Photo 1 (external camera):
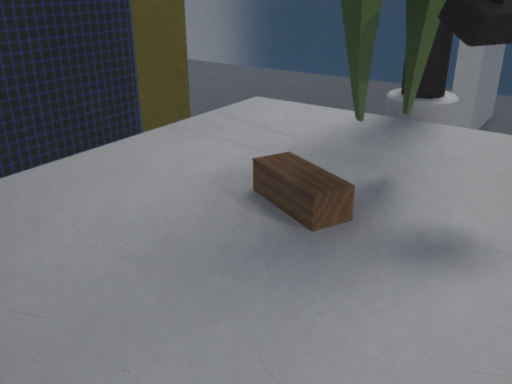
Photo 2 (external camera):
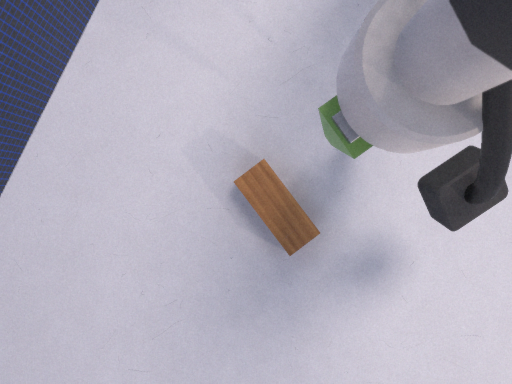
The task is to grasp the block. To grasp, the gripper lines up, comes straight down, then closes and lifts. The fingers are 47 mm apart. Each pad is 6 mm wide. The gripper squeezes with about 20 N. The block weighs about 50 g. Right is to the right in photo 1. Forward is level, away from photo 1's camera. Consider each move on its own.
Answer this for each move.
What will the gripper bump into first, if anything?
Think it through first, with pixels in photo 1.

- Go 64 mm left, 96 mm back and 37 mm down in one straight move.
Path of the gripper's tip: (383, 117) to (318, 203)
Height above the table: 52 mm to 15 mm
After 82 mm, a finger hits the block at (314, 178).
Answer: The block

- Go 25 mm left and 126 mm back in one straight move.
Path of the gripper's tip: (383, 117) to (390, 169)
Height above the table: 52 mm to 52 mm
Nothing is in the way.
Answer: Nothing

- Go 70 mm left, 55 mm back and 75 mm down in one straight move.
Path of the gripper's tip: (383, 117) to (303, 226)
Height above the table: 52 mm to -23 mm
After 64 mm, a finger hits the block at (312, 163).
Answer: The block
